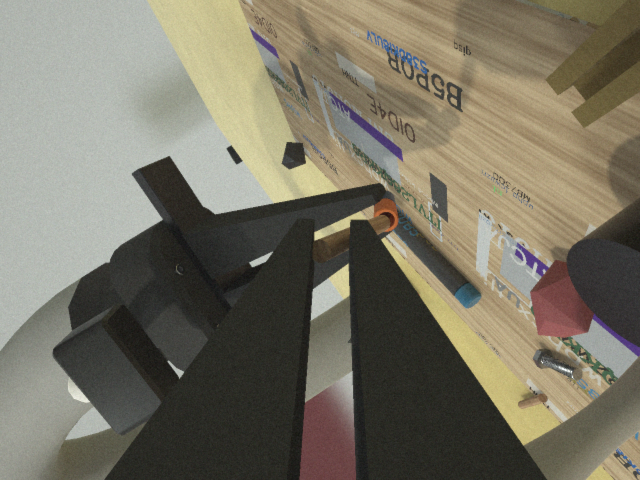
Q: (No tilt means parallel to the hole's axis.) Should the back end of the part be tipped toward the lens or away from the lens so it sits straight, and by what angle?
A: Away from the lens, 10°

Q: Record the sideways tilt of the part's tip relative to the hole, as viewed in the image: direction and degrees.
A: Right, 17°

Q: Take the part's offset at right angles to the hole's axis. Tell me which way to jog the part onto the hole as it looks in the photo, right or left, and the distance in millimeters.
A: Right, 1.3 millimeters

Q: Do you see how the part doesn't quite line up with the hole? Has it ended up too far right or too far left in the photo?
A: It's ended up too far left.

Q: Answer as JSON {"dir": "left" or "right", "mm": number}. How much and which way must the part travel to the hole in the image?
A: {"dir": "right", "mm": 1.3}

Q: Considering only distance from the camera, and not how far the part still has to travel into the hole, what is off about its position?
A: It is too close to the camera

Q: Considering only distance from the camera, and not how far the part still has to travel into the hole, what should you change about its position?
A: Move it farther from the camera

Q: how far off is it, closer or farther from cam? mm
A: closer, 2.6 mm
